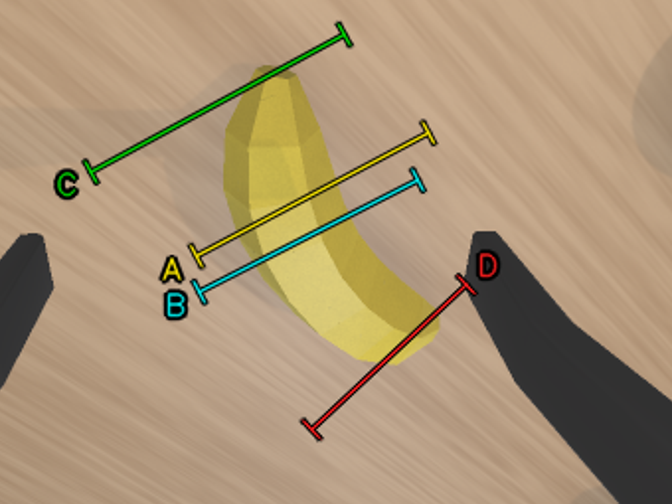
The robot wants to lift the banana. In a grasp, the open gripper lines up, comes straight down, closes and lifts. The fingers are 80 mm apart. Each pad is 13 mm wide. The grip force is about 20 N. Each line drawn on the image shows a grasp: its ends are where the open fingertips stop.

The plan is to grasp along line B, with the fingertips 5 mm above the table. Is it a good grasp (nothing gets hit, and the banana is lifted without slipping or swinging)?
Yes.
